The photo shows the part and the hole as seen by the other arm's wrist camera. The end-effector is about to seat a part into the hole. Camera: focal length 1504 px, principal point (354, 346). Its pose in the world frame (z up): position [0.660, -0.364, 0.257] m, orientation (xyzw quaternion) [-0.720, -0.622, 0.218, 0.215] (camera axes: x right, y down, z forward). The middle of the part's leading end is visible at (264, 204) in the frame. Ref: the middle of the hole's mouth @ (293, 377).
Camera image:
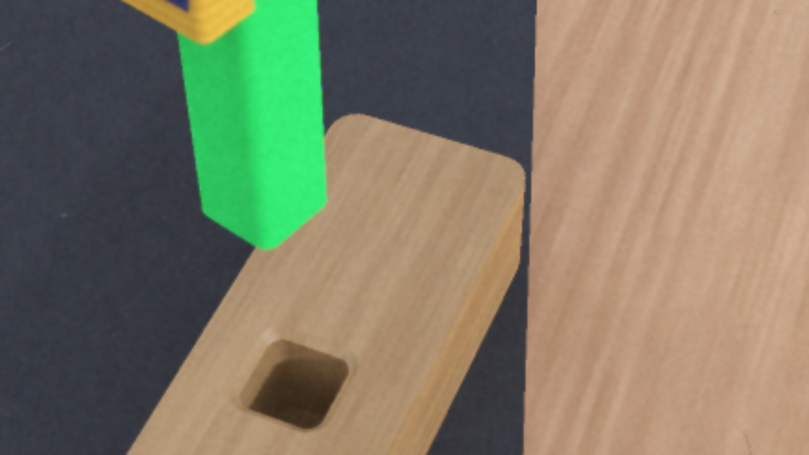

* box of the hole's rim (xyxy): [232, 329, 353, 428]
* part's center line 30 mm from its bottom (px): (249, 46)
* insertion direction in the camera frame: [0.05, 0.58, 0.81]
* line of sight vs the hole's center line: 35°
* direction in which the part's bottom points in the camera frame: [0.02, 0.63, 0.78]
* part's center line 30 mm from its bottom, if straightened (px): (243, 55)
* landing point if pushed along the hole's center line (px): (289, 376)

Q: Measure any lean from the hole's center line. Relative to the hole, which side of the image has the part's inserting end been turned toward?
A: Left

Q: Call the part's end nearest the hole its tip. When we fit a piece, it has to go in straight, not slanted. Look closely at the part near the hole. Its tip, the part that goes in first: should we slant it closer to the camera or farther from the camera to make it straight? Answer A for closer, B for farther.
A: B

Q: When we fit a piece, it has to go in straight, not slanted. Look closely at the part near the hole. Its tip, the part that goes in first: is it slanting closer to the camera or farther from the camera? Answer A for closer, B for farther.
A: A

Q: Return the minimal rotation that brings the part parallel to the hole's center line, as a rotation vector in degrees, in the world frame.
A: [2, 3, 0]

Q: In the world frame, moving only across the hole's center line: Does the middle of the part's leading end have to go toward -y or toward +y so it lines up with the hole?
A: +y

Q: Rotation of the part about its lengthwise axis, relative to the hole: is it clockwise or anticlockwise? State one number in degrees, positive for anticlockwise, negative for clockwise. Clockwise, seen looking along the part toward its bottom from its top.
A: -16

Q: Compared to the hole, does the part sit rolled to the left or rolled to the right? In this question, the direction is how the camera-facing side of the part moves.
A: left

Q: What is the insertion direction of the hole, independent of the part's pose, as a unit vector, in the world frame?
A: [0.00, 0.00, -1.00]

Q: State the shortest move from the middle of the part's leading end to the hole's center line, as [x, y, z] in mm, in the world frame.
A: [0.4, 0.7, 0.0]
